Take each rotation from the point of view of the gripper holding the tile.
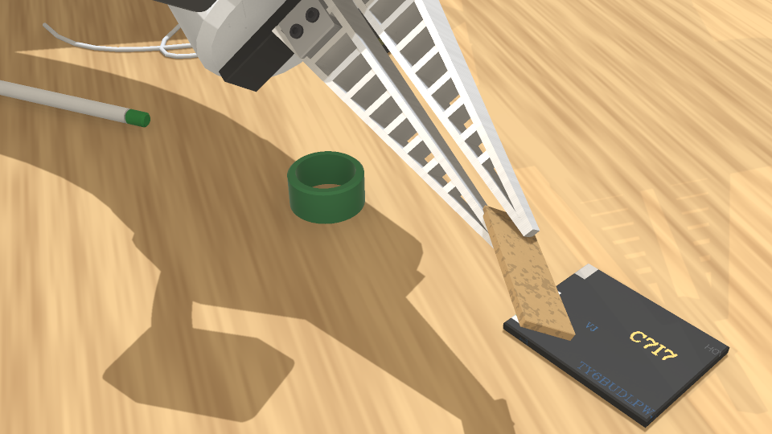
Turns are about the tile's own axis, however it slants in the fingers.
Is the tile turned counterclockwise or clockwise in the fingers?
Clockwise
